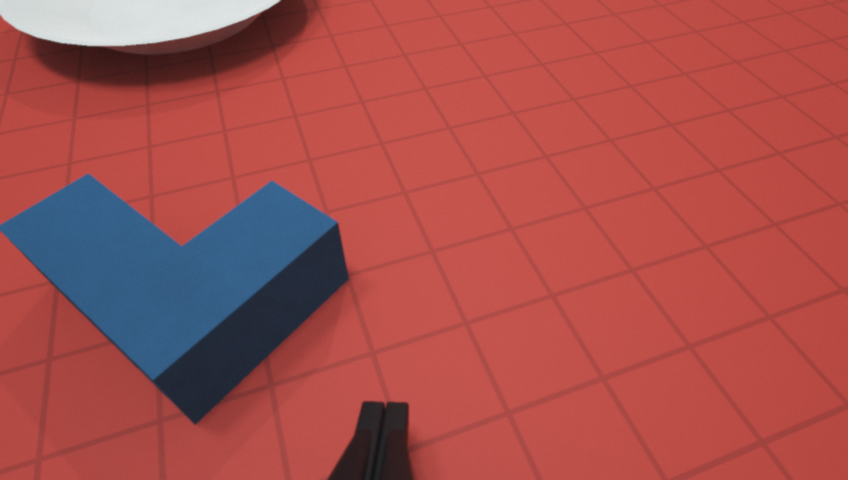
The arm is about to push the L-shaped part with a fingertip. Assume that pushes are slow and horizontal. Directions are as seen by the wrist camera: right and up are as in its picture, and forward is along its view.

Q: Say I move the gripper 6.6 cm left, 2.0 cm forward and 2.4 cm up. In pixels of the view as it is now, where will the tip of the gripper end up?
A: (149, 305)

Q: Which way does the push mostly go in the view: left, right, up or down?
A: left

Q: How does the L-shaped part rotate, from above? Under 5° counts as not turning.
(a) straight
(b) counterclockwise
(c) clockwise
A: c

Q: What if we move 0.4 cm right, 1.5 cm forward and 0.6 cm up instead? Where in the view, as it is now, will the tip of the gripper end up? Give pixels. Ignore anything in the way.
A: (405, 374)

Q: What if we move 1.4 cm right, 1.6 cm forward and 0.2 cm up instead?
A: (443, 391)

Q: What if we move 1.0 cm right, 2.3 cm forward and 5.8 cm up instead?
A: (426, 181)
